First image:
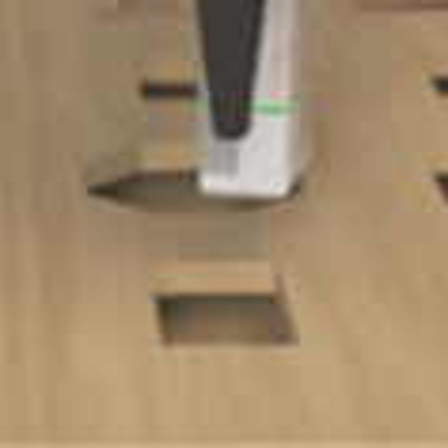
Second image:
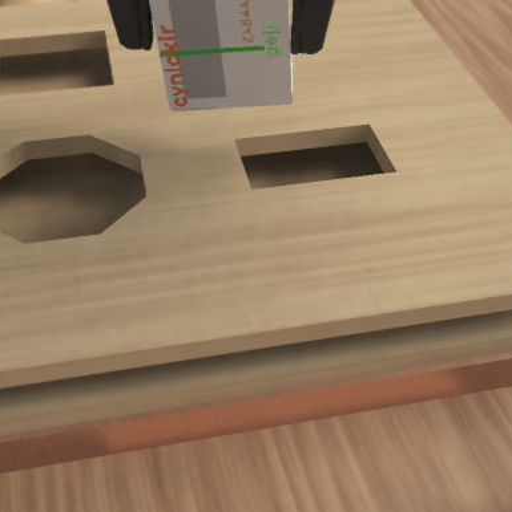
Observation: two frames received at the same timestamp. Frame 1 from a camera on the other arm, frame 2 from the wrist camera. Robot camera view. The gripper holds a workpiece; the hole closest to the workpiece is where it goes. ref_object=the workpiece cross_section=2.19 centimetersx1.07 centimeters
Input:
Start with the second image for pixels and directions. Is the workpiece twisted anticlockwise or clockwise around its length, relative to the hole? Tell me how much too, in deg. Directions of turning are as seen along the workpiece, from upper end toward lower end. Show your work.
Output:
Across its lower end, its midline runs from (177, 97) to (288, 90)
Matched to the hole, that would run from (177, 104) to (287, 83)
So it's rolled about 14° clockwise
Answer: 14° clockwise
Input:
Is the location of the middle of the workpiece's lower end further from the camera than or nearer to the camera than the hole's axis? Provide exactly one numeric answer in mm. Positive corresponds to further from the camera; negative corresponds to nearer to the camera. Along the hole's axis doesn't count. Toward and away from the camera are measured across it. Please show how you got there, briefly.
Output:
The second image: lower end at (232, 94), hole at (313, 155)
The first image: lower end at (255, 177), hole at (221, 302)
Let g be the gap along the axis, d the offset away from the second image's camera, and s the offset to the right in the second image
s ≈ -15.5 mm
In the second image it looks 9.9 mm out along the axis: 0.83 g + 0.56 d + 0.04 s = 9.9
In the first image it looks 4.2 mm across the axis (right is positive): 0.99 d - 0.16 s = 4.2
Solving: g = 11.5 mm, d = 1.7 mm
Answer: 1.7
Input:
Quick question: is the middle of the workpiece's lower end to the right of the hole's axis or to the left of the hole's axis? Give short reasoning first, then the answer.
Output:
Lower end at (232, 94), hole at (313, 155)
Gap along the axis ≈ 11.5 mm
Pushed straight in, it lands at (233, 147)
Its miss has a component of 80.5 px to the left
Scale that way ≈ 5.19 px/mm
Offset = 80.5 / 5.19 = 15.5 mm
Answer: left
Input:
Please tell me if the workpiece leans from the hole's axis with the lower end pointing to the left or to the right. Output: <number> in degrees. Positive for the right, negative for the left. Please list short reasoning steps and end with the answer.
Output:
Lower end at (232, 94)
10 mm back along its center line: (226, 42)
If it were straight, that would be at (232, 41)
The difference has a component of 5.6 px to the left
At about 5.78 px/mm, that's 5.6 / 5.78 = 1.0 mm
Its upper end leans asin(1.0 / 10) = 6° that way, so its lower end points to the right
Answer: 6
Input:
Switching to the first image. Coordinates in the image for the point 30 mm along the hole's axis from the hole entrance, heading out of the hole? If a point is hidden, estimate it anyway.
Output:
(224, 73)
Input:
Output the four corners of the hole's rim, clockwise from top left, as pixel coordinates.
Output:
(147, 263), (276, 262), (300, 345), (161, 346)
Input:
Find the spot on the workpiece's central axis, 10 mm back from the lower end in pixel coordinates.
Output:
(257, 101)
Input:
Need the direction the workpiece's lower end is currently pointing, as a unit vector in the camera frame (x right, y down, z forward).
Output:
[0.02, 0.97, 0.22]
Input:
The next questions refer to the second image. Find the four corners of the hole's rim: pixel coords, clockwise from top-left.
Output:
(234, 139), (369, 124), (397, 171), (251, 189)
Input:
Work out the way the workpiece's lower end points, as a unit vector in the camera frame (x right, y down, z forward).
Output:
[0.09, 0.67, 0.74]
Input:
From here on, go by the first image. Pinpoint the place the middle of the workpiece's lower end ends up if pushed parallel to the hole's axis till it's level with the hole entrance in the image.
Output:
(254, 260)
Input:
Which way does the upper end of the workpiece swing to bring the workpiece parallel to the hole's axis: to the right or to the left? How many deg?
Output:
0°
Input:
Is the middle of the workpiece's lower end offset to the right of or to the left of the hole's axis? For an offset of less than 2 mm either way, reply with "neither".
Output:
right
